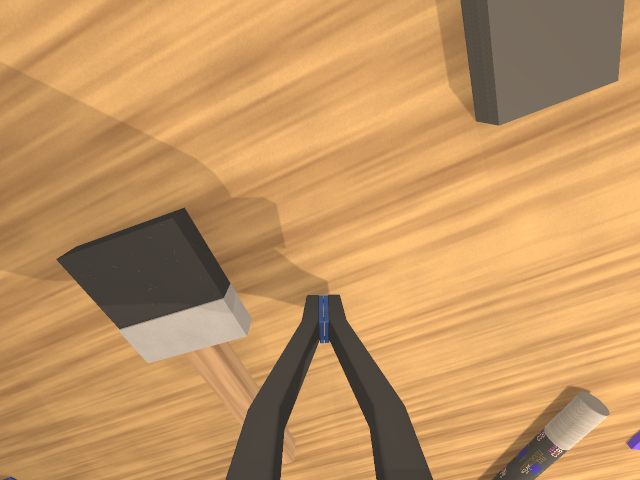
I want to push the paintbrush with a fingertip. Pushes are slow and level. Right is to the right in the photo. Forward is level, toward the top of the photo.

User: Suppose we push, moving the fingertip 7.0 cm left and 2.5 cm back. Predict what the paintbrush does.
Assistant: It slides along with almost no turn.
